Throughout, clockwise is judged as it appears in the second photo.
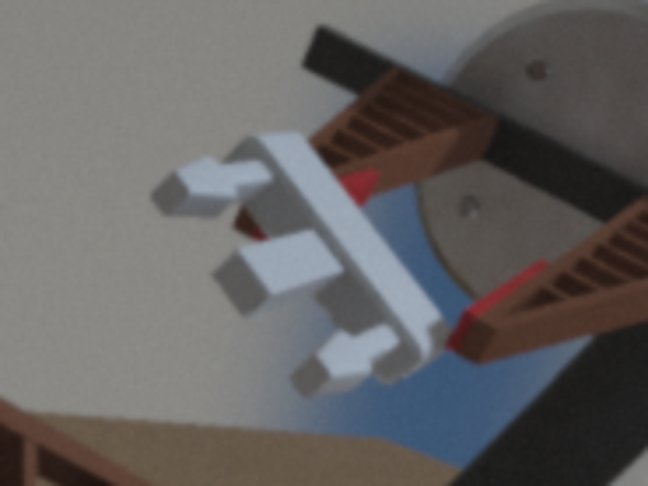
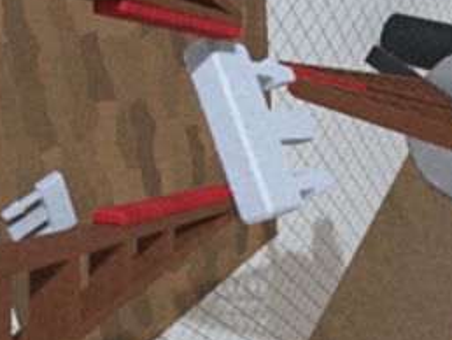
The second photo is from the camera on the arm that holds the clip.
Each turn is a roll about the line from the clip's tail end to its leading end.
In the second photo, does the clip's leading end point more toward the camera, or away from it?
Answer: away

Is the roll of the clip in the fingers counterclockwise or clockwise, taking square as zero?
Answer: counterclockwise
